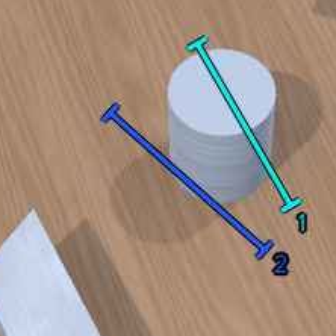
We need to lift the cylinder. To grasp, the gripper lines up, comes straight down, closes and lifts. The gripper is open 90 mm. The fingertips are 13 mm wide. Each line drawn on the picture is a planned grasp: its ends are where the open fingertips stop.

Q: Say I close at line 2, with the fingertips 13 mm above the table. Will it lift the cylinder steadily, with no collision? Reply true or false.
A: false
